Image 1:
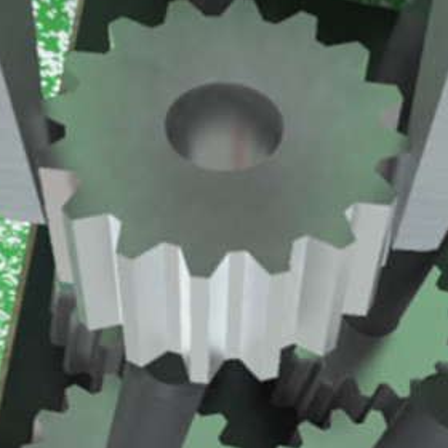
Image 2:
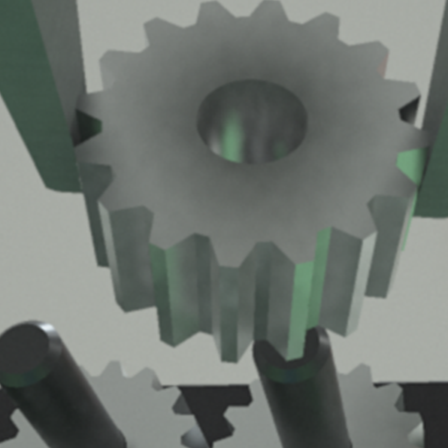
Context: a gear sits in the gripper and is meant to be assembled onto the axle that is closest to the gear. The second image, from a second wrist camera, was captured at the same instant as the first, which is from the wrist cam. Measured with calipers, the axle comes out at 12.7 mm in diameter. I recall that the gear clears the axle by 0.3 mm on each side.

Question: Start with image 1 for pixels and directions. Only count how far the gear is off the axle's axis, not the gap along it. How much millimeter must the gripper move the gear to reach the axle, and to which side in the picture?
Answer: 1.5 mm to the left

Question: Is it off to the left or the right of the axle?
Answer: right

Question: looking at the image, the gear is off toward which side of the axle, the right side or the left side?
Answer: the right side

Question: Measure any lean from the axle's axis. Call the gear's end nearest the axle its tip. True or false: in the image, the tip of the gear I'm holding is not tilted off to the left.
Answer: True

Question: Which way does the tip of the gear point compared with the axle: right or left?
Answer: Right
